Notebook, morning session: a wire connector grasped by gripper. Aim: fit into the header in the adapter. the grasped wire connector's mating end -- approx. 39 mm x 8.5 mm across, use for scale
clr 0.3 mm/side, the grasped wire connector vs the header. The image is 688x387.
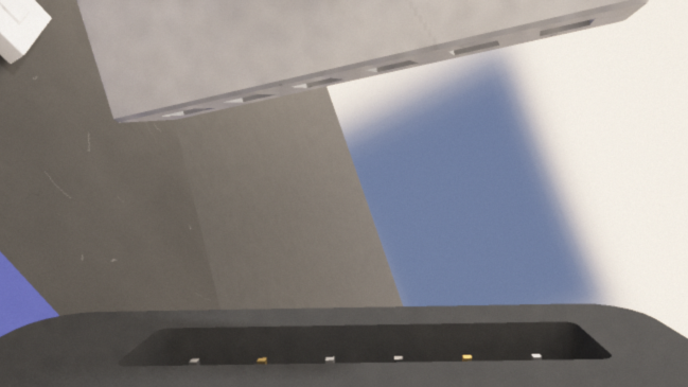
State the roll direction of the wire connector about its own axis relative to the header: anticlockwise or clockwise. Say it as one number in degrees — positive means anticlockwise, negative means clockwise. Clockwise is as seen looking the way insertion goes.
-15

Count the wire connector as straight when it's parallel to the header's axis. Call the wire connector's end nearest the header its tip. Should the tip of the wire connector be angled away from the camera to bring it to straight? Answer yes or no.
no

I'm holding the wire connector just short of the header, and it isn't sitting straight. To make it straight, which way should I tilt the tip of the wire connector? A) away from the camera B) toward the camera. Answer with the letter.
B

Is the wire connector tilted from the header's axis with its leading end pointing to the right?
yes

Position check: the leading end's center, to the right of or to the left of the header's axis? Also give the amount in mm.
0 mm

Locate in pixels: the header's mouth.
[363, 342]

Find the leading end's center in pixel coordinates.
[354, 75]

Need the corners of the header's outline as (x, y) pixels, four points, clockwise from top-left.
[112, 366], [159, 328], [574, 321], [616, 359]

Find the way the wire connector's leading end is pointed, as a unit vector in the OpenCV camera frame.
[0.18, 0.94, 0.29]

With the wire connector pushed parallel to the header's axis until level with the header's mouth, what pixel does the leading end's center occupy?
[362, 343]

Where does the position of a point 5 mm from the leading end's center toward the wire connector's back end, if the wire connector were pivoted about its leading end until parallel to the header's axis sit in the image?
[352, 1]
